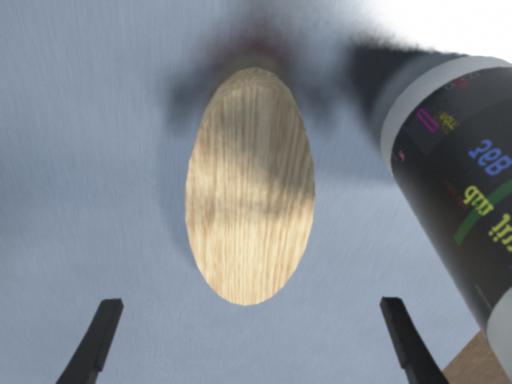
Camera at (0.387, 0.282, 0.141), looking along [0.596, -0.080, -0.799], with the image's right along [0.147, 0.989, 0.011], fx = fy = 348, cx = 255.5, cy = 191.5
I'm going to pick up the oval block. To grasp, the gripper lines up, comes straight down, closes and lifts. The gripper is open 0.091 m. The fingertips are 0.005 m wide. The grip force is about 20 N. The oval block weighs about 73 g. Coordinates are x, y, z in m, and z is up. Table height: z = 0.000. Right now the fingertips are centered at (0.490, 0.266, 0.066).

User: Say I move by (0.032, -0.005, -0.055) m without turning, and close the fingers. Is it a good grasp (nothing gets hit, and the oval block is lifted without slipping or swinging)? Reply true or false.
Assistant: true

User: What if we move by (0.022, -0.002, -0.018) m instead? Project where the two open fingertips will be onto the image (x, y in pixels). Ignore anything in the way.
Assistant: (150, 297) and (359, 296)

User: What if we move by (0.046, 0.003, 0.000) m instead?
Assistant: (170, 365) and (381, 363)

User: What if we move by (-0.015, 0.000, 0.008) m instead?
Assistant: (97, 295) and (391, 293)

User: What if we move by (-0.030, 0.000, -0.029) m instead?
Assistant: (115, 183) and (362, 183)

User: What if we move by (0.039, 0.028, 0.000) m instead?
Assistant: (224, 351) and (444, 349)

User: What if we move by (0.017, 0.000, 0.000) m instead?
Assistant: (139, 329) and (377, 327)
